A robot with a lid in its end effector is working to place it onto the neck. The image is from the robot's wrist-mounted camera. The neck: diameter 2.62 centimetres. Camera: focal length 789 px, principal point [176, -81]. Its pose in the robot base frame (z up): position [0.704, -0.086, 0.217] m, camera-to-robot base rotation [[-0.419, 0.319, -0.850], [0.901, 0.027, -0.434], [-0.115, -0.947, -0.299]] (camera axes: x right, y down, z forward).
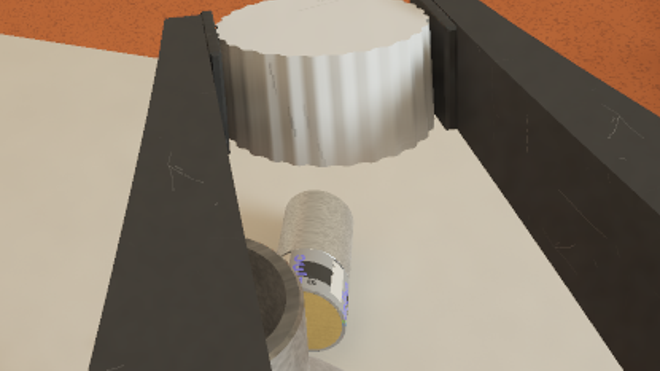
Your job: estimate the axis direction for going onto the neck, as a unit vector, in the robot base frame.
[0.00, 0.00, -1.00]
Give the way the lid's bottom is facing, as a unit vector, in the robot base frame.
[0.14, 0.05, -0.99]
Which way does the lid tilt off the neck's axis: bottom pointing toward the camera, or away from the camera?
toward
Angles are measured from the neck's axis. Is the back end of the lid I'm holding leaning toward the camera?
No.
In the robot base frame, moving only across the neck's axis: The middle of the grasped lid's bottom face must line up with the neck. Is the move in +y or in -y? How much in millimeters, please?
-y, 10.0 mm
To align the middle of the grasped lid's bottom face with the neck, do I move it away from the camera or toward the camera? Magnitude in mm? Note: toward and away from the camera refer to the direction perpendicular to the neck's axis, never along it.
toward, 22.5 mm
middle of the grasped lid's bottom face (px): [326, 118]
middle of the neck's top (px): [207, 297]
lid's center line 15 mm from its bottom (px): [319, 26]
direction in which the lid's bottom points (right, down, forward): [0.10, 0.98, 0.15]
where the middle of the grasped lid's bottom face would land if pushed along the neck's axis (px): [331, 184]
